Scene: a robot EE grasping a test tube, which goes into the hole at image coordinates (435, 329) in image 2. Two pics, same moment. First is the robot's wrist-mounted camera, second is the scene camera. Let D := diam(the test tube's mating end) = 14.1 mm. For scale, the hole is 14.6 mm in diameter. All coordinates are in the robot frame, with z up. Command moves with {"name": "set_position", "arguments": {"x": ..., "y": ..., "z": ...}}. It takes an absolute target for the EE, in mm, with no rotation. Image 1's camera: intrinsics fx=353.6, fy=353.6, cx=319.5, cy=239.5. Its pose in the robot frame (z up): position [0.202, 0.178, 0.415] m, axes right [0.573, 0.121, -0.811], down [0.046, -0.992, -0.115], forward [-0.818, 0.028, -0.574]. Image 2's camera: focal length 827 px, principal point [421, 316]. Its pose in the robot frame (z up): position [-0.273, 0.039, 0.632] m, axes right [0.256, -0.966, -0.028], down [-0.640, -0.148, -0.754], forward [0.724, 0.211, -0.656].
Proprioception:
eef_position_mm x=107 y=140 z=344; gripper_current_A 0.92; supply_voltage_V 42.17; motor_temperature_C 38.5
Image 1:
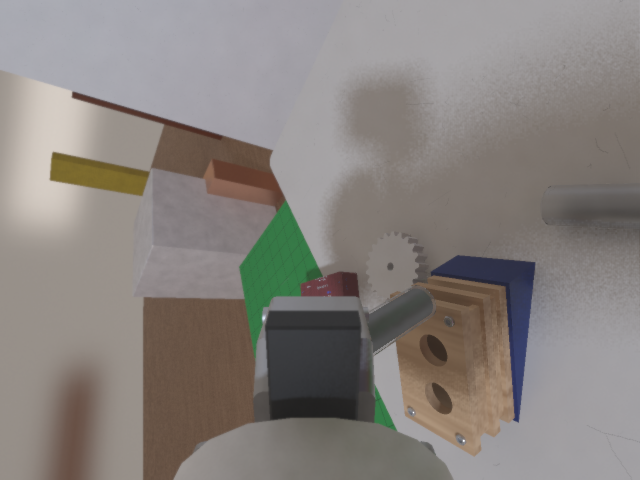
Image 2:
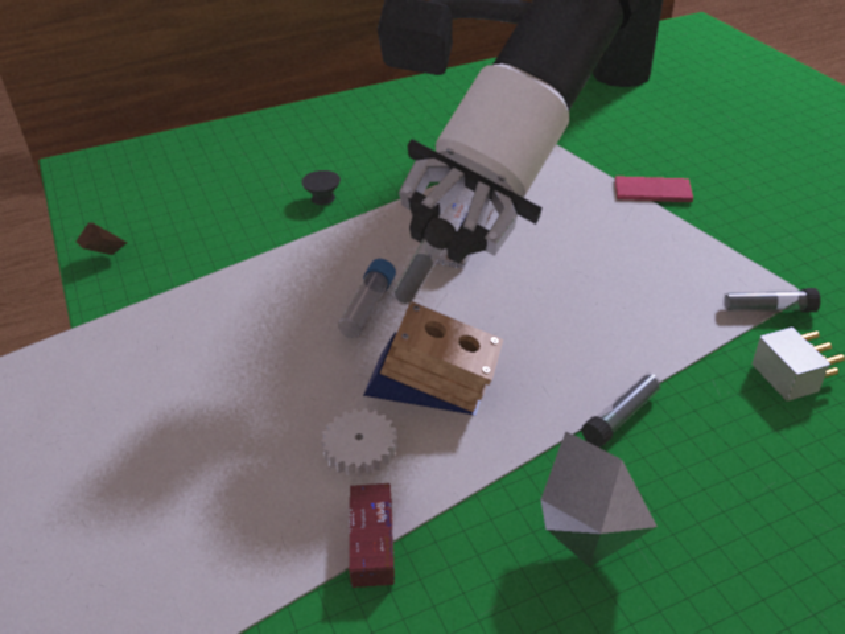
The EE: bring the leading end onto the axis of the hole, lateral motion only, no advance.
{"name": "set_position", "arguments": {"x": 102, "y": 114, "z": 335}}
